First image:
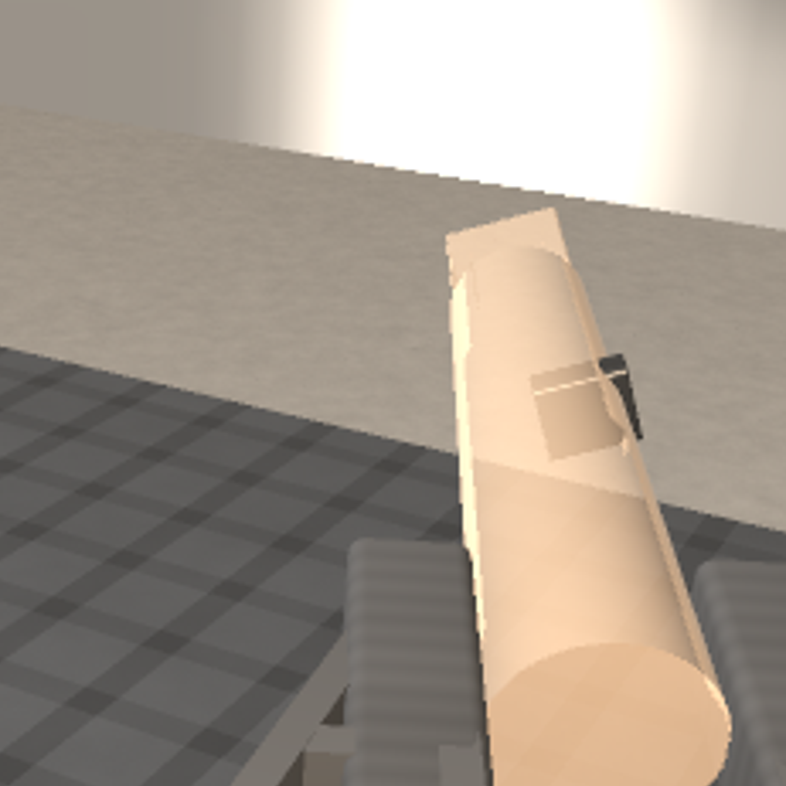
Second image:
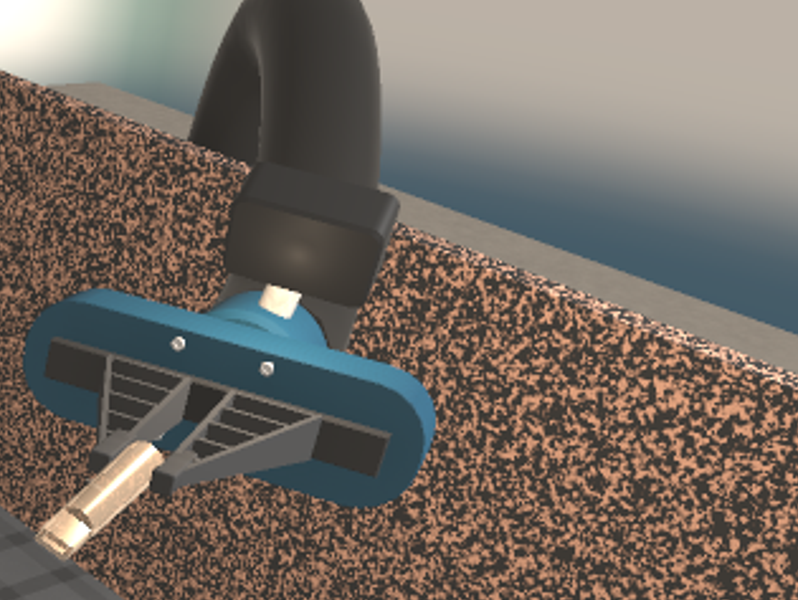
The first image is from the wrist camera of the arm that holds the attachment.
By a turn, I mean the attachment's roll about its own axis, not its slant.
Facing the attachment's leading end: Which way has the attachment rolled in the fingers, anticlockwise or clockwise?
Clockwise
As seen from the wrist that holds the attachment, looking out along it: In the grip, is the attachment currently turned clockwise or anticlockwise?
Anticlockwise
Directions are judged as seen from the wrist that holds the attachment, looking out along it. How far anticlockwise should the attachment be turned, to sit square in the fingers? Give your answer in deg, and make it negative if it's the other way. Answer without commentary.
-19.3
